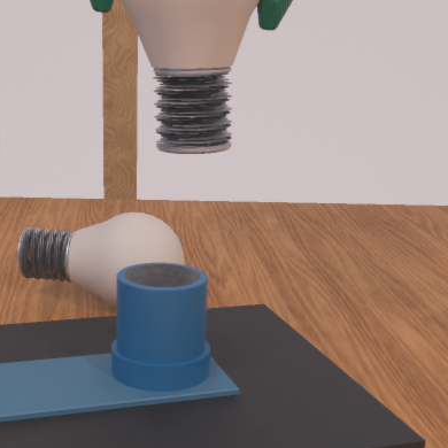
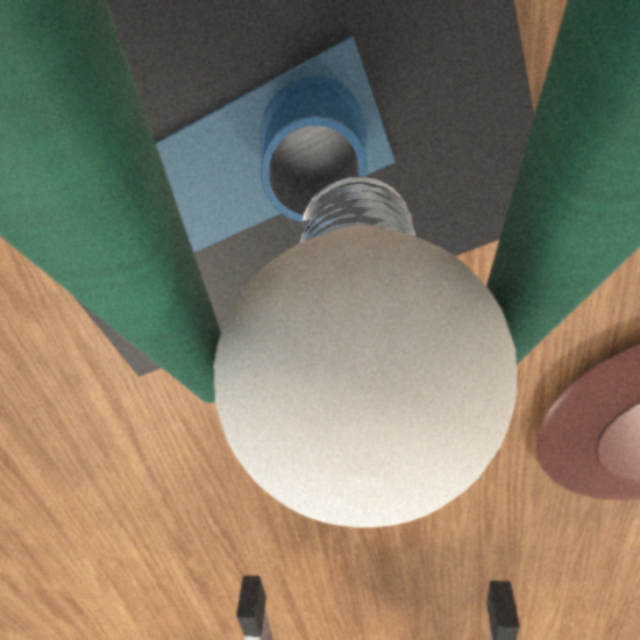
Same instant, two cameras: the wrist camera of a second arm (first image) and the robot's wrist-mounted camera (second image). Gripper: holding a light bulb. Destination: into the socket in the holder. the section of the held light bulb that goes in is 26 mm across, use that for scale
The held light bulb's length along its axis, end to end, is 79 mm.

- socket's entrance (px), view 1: [162, 275]
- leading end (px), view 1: [194, 148]
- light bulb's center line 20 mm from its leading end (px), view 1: [192, 85]
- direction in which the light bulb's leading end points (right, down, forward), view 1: [0.01, 0.93, 0.37]
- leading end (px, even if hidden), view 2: [355, 227]
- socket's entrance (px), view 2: [313, 173]
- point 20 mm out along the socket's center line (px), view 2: [314, 200]
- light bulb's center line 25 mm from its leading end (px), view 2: [357, 282]
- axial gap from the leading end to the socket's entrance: 43.7 mm
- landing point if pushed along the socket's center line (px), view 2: [345, 161]
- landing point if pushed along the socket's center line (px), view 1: [190, 274]

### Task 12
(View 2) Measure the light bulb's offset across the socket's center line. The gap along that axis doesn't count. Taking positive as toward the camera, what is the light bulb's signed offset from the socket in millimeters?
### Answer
+2.1 mm

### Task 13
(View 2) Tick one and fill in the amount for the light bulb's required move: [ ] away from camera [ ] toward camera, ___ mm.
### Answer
Away from camera, 2.1 mm

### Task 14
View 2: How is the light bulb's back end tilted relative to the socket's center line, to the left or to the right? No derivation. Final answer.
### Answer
left

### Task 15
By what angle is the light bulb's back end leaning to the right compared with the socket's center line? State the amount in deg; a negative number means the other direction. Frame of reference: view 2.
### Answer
-3

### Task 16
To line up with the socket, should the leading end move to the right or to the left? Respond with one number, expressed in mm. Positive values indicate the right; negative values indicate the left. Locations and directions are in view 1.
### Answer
-9.7

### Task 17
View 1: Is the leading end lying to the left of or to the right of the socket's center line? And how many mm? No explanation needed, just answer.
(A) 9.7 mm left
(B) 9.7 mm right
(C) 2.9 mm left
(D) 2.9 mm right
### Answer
B
